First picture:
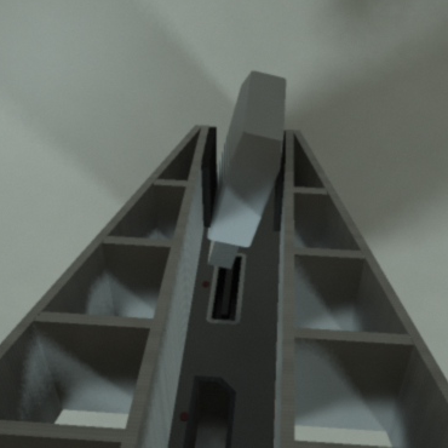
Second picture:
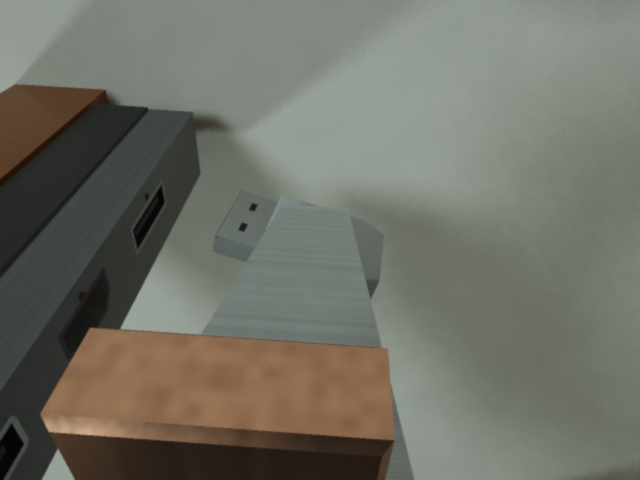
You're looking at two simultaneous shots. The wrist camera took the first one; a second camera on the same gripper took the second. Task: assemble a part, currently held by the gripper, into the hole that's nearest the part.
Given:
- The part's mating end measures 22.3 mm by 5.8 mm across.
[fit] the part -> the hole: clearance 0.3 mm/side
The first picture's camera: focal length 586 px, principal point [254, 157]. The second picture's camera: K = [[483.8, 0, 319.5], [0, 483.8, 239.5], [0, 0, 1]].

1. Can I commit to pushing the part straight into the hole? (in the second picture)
No. Tilt the part's back end 14° toward the top of the picture and 2° toward the viewer, pivoting on its tip. Move the part 1 mm away from the viewer. Then guide it straight in.
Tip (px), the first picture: [224, 231]
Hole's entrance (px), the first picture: [227, 286]
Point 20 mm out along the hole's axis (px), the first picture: [227, 234]
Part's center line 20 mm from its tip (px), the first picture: [241, 178]
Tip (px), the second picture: [227, 219]
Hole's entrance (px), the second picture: [150, 215]
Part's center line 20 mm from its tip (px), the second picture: [297, 241]
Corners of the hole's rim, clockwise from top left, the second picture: [161, 184], [164, 202], [137, 249], [132, 230]
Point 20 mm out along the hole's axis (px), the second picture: [222, 219]
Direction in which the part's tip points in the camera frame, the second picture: [-0.95, -0.30, -0.03]
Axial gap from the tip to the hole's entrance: 22 mm
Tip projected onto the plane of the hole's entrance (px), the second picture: [148, 214]
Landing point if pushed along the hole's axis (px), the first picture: [224, 287]
